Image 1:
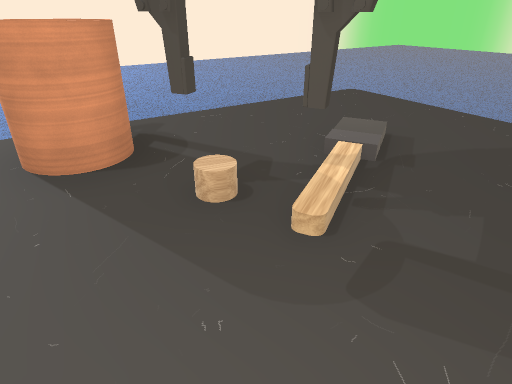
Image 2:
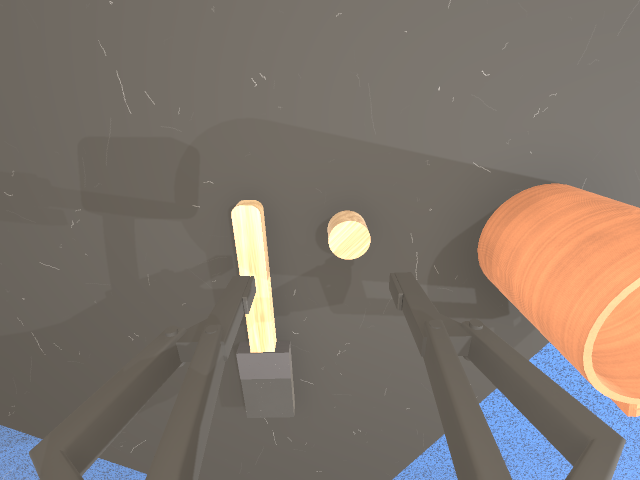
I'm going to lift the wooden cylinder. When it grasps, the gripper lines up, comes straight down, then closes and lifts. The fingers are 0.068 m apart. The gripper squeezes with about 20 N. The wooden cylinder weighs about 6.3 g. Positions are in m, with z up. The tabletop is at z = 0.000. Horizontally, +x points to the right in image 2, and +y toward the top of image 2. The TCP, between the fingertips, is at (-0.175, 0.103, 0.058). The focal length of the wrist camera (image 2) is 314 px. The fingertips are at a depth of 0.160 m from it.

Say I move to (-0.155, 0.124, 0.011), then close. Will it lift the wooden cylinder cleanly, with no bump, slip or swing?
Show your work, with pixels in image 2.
Open fingertips: (299, 214) and (408, 211)
Their height above the table: 0.011 m
Way in: clear.
The fingers overlap it by 0.010 m from their tips.
They only catch its edge, so the first finger pushes it aside.
Answer: No

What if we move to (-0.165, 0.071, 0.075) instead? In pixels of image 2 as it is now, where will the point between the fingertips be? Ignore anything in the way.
(342, 355)

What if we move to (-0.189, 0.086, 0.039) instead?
(298, 290)

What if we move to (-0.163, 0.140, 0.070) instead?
(350, 221)

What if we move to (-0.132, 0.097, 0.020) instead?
(390, 259)
